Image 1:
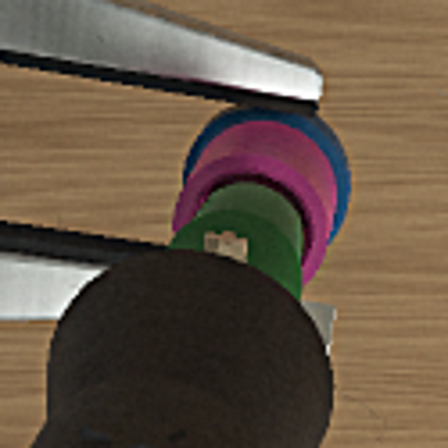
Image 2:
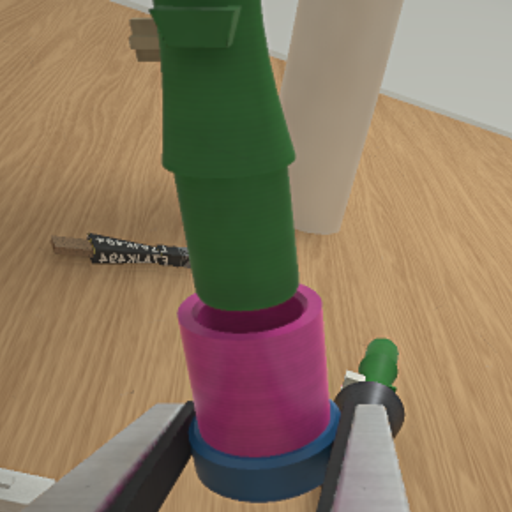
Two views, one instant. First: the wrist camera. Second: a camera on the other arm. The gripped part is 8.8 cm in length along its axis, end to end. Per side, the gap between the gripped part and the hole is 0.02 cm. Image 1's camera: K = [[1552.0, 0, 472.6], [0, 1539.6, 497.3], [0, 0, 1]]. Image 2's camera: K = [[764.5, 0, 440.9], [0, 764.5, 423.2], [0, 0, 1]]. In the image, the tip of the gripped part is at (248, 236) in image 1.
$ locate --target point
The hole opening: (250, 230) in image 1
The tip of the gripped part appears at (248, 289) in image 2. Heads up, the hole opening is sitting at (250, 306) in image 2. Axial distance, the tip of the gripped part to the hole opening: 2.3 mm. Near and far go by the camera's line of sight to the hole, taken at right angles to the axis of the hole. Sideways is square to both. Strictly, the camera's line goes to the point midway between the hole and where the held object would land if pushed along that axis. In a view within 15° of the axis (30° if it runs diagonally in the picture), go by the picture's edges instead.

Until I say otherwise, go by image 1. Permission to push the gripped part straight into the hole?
Yes. It's lined up and straight, so push it straight in.
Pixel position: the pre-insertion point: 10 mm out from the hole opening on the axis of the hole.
(241, 256)
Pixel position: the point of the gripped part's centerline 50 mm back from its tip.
(185, 401)
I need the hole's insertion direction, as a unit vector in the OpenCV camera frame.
[-0.02, -0.44, 0.90]
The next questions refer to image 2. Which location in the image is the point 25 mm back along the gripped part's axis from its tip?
(217, 70)
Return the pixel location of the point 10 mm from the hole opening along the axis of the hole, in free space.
(240, 229)
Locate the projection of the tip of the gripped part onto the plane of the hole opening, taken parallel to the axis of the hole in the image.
(250, 306)
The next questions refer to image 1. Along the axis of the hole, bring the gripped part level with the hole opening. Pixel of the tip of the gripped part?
(251, 230)
